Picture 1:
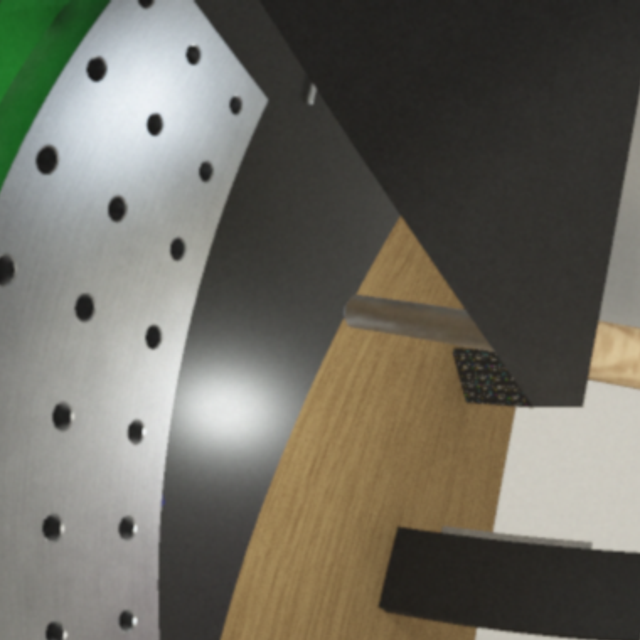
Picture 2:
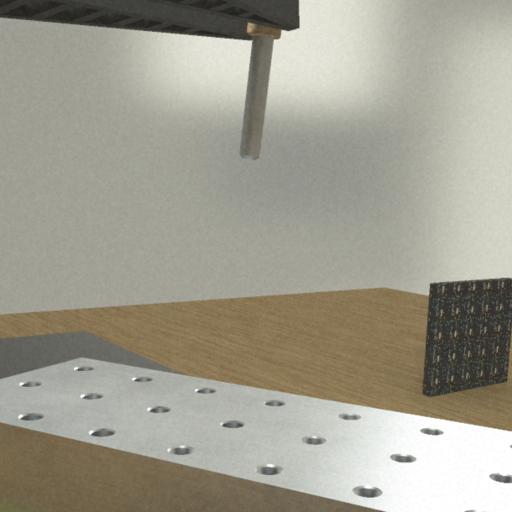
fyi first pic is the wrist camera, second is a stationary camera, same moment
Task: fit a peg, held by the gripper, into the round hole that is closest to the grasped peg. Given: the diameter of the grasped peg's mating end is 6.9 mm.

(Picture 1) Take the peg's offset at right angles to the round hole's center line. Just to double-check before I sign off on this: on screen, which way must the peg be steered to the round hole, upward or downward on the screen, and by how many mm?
Upward, 1.7 mm
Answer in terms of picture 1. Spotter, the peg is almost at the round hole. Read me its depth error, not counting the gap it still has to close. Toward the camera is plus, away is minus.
-6.5 mm
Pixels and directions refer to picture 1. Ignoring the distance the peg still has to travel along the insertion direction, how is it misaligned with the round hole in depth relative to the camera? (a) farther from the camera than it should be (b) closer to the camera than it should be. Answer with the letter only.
a
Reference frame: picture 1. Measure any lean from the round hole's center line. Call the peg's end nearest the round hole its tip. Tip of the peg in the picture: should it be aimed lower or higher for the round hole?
lower
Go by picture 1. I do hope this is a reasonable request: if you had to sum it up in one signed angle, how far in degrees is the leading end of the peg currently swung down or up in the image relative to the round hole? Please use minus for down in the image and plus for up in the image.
+6°
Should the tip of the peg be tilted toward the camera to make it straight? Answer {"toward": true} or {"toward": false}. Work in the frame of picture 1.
{"toward": true}
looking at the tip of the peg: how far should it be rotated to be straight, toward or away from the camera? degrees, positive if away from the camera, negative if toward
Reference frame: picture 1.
-4°
